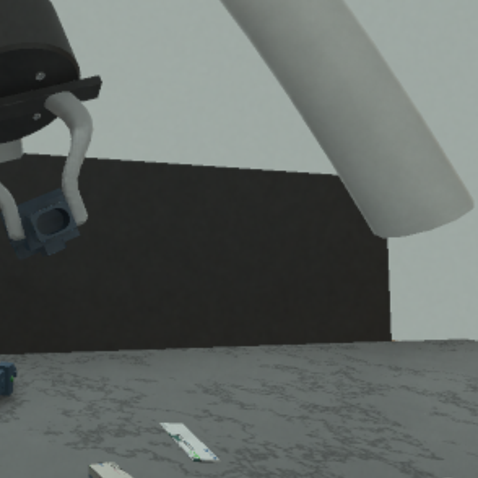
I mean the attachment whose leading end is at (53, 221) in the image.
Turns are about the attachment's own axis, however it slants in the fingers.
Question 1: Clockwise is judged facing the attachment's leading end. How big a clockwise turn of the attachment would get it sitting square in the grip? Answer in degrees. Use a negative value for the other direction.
8.5
